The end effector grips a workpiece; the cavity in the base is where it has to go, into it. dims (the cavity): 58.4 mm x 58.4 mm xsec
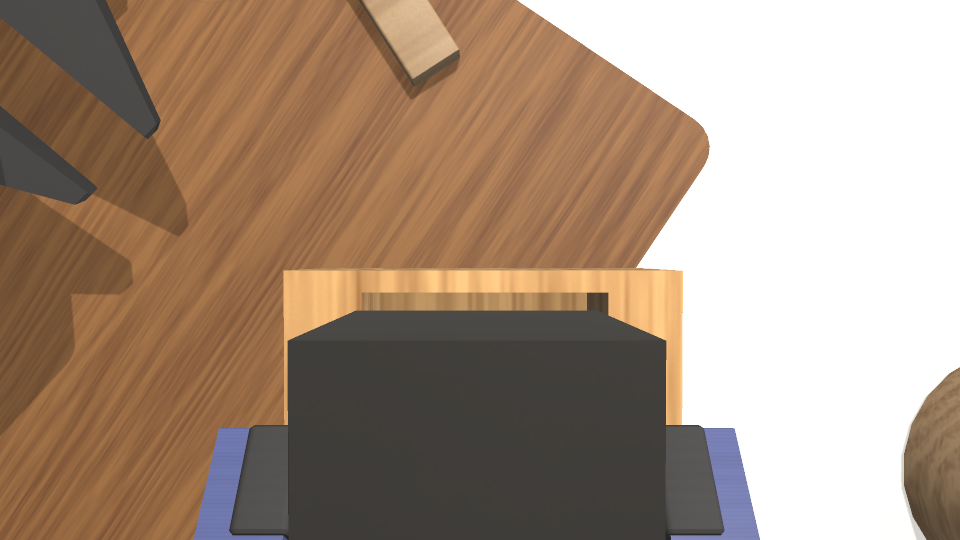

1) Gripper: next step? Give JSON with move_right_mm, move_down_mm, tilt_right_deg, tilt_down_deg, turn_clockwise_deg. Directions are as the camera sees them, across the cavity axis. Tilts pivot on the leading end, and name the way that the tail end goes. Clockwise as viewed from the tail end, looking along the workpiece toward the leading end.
{"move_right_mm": 2.0, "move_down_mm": -0.3, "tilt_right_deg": 0, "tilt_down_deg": 0, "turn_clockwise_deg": 0}

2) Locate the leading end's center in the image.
(476, 430)

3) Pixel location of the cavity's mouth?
(484, 415)

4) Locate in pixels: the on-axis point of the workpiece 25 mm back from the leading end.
(476, 465)

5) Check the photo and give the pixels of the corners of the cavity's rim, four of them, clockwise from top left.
(361, 292), (608, 292), (607, 537), (362, 537)

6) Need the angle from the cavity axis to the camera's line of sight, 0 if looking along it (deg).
13

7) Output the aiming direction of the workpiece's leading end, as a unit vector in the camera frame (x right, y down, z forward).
[0.00, -0.02, 1.00]

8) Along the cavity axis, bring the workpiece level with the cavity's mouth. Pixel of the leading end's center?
(476, 416)

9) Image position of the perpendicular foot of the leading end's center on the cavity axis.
(485, 428)

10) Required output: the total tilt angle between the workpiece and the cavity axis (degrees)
0
